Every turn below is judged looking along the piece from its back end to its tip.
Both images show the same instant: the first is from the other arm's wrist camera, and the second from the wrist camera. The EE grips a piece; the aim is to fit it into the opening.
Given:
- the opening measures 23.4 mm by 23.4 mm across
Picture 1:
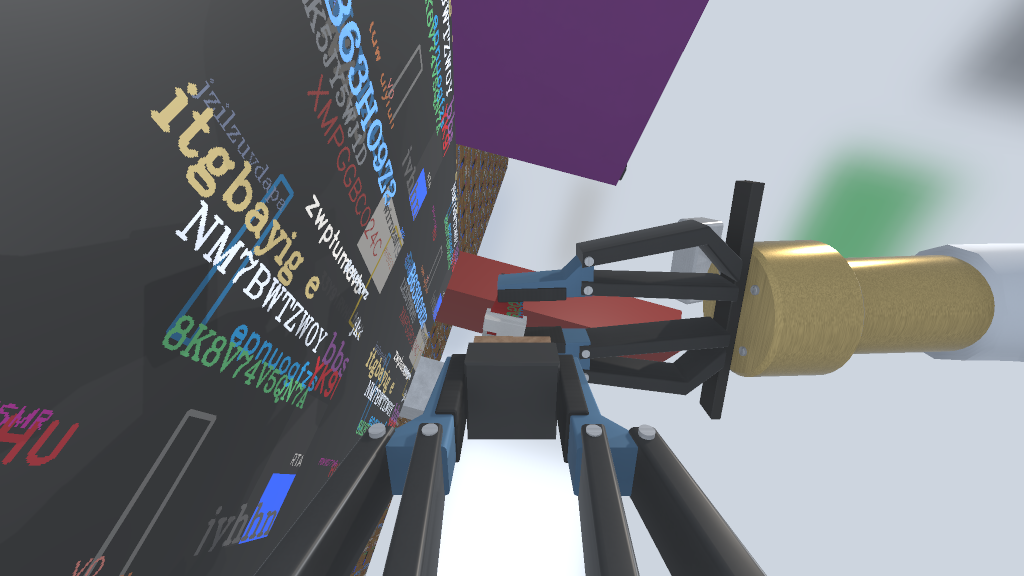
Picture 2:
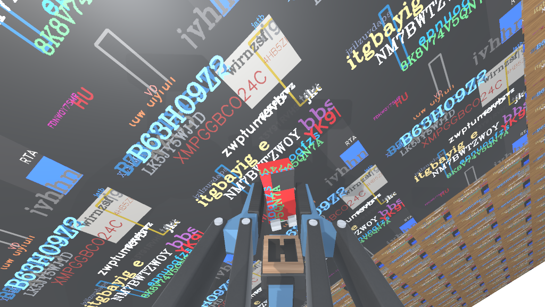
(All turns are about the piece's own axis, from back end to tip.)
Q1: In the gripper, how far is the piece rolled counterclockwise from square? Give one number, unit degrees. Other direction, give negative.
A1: 13
